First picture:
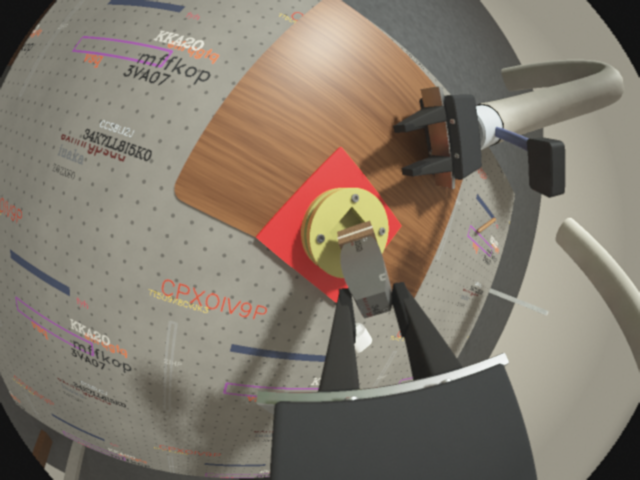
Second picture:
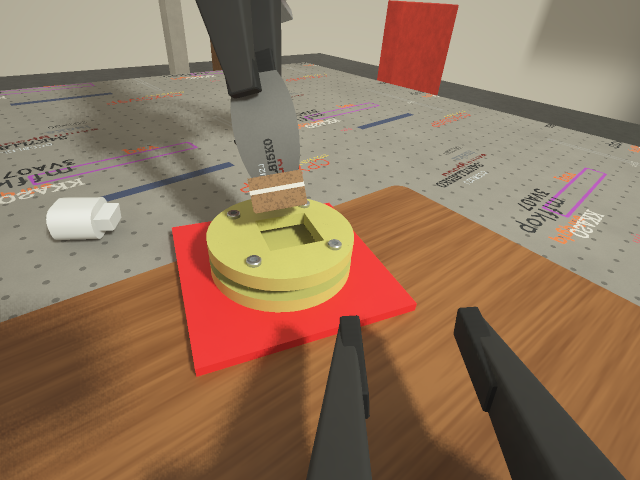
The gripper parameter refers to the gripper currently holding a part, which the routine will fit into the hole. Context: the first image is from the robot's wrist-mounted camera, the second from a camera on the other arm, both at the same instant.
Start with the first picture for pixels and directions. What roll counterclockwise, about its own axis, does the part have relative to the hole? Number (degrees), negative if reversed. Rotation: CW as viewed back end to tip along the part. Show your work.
Across its tip, its midline runs from (343, 243) to (373, 233)
Matched to the hole, that would run from (345, 246) to (371, 229)
So it's rolled about 18° clockwise
Answer: -18

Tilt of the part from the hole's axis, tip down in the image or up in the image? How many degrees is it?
Up, 29°

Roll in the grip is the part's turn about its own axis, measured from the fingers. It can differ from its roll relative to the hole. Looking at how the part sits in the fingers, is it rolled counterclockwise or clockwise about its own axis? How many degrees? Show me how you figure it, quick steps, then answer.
Across its tip, its midline runs from (343, 243) to (373, 233)
Square in the fingers, that would run from (342, 239) to (373, 237)
So it's rolled about 17° counterclockwise
Answer: Counterclockwise, 17°

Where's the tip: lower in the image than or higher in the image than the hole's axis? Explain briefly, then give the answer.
Tip at (358, 238), hole at (351, 230)
Gap along the axis ≈ 10.7 mm
Pushed straight in, it lands at (350, 235)
Its miss has a component of 5.2 px down in the image
Scale that way ≈ 1.31 px/mm
Offset = 5.2 / 1.31 = 4.0 mm
Answer: Lower

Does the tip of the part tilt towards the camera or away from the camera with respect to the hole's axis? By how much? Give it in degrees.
Away, 14°
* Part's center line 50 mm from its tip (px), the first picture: (370, 290)
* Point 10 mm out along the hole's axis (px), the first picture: (358, 233)
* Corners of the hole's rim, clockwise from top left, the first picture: (351, 206), (371, 229), (350, 254), (329, 232)
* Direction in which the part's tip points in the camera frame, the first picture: [-0.01, -0.58, 0.82]
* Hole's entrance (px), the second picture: (288, 230)
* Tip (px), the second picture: (282, 208)
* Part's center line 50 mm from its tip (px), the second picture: (262, 102)
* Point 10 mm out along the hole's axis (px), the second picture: (288, 212)
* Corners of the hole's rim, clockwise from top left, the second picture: (254, 220), (304, 212), (324, 240), (270, 251)
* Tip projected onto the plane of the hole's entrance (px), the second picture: (282, 227)

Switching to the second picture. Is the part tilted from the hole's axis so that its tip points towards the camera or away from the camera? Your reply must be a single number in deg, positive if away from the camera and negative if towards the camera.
-30

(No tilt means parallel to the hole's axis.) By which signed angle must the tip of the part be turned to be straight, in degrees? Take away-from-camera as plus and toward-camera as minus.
+30°
